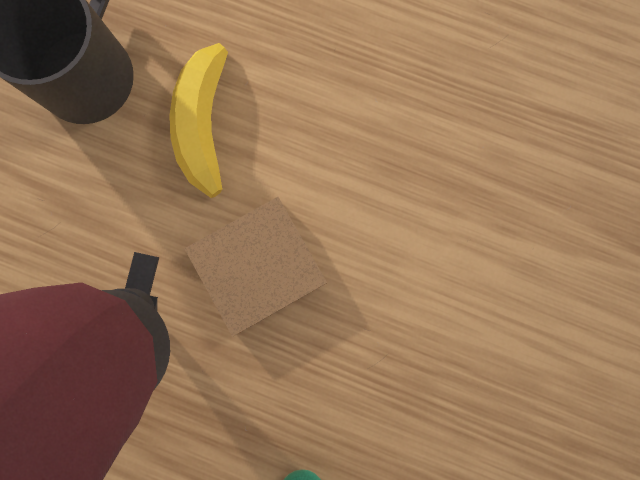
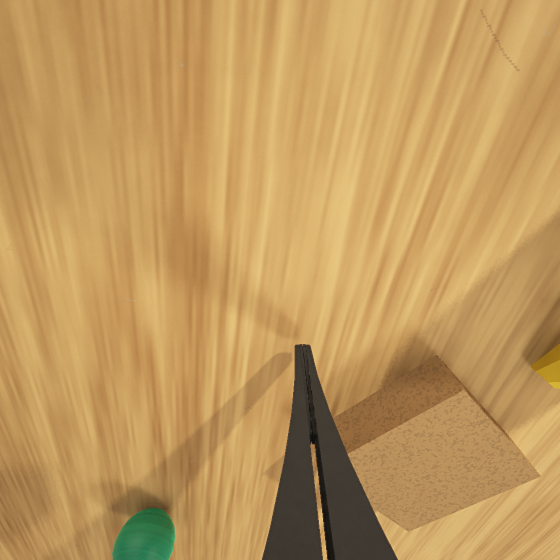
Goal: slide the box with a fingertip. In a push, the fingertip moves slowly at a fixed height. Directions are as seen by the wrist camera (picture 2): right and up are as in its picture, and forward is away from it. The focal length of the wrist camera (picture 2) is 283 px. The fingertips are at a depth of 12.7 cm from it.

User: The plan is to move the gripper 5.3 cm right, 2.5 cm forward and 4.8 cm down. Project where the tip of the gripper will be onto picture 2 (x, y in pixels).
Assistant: [397, 427]

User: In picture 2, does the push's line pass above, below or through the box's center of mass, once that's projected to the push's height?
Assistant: Through it

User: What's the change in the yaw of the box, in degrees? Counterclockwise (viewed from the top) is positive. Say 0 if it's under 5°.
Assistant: 0
